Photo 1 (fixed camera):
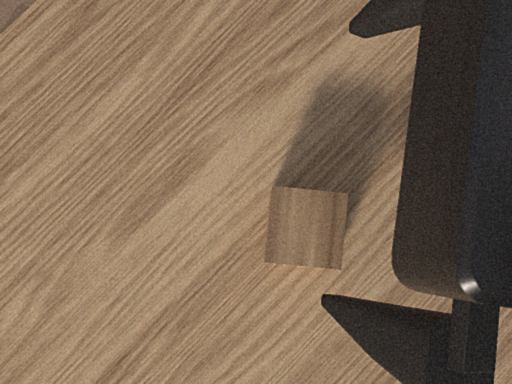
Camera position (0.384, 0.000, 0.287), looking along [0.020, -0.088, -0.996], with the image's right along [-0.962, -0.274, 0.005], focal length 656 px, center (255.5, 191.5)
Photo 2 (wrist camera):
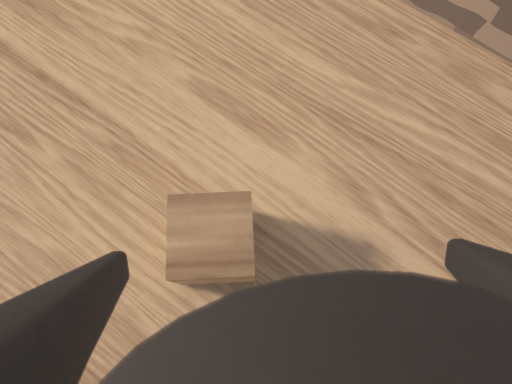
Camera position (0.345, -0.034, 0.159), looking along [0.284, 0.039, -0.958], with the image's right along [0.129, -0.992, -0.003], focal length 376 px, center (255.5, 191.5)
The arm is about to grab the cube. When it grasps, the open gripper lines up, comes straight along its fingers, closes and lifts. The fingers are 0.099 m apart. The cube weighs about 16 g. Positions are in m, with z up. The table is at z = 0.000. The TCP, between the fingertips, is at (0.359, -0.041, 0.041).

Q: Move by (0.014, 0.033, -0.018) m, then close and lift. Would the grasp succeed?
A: Yes.

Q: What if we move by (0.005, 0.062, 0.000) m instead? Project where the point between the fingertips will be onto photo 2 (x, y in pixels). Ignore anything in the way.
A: (98, 217)

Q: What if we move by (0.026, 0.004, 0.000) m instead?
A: (283, 178)

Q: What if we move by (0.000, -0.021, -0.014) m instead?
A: (344, 271)

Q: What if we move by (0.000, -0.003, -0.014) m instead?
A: (292, 264)
